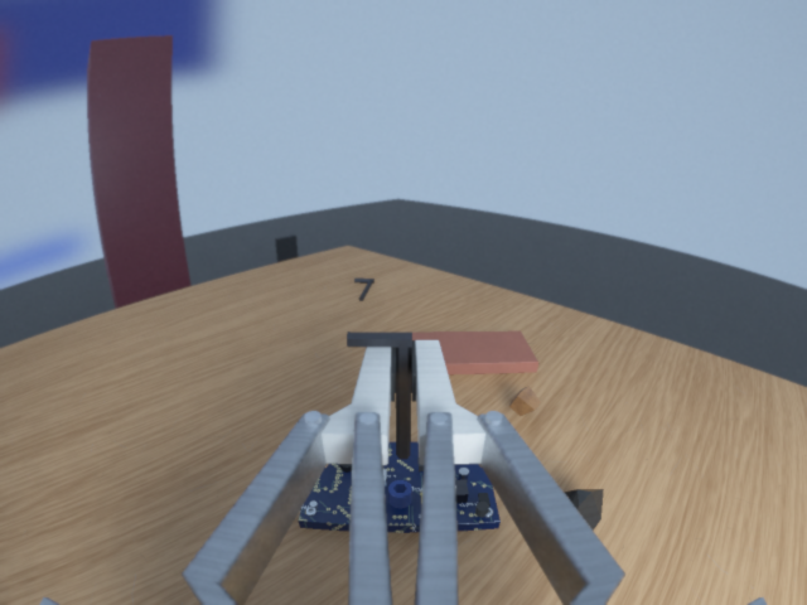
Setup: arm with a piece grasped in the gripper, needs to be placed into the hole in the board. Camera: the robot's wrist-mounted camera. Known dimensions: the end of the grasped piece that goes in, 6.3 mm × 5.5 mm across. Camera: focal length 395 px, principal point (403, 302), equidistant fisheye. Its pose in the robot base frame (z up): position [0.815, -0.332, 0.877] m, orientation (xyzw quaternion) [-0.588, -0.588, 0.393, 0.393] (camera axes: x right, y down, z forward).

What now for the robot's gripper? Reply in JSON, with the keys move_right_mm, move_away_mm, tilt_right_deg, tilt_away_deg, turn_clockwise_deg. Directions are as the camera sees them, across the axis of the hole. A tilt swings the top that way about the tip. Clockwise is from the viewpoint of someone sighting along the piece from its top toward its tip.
{"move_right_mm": -1.5, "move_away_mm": -3.8, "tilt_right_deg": 0, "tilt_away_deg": 0, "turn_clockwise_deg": 0}
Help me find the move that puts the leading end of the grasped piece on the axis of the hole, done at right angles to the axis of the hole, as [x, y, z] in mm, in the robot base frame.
[3.8, -1.5, 0.0]
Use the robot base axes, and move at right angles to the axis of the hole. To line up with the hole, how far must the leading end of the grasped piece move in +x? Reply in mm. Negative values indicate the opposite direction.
3.8
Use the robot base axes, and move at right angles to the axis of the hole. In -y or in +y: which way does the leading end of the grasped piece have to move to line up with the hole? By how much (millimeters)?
1.5 mm -y
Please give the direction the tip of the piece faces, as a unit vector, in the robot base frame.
[0.00, 0.00, -1.00]
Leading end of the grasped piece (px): (403, 455)
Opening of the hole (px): (400, 488)
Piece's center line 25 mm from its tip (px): (403, 412)
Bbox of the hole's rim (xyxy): [393, 483, 406, 492]
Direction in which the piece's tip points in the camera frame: [0.00, 0.93, 0.38]
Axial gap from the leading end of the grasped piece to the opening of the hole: 18.3 mm
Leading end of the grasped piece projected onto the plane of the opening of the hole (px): (403, 482)
